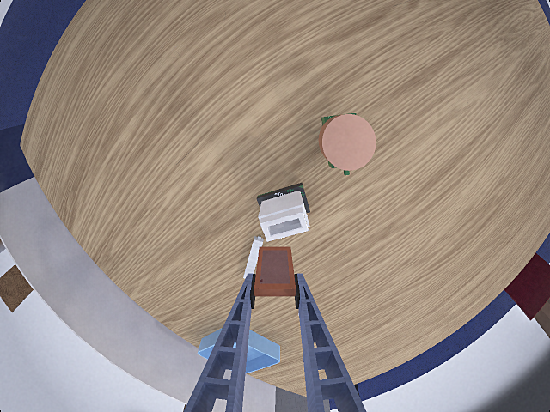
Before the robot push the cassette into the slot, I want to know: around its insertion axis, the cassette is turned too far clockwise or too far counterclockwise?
Too far clockwise
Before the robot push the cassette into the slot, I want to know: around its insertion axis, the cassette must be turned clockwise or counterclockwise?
Counterclockwise
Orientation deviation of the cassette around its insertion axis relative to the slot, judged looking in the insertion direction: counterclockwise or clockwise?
clockwise
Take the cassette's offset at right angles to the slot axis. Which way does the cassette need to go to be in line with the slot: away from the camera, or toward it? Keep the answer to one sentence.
It needs to go toward the camera.
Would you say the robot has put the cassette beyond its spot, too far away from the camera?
Yes
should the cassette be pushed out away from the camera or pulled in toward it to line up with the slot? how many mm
pulled in toward the camera, 12.0 mm
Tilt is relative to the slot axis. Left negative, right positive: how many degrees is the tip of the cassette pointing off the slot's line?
-1.5°
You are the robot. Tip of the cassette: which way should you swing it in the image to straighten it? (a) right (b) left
a
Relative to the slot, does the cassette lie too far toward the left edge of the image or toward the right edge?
It lies too far toward the left edge.
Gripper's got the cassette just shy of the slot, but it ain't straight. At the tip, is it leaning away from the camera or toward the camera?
Away
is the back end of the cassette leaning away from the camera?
no
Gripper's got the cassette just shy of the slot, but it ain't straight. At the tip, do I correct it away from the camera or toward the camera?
Toward
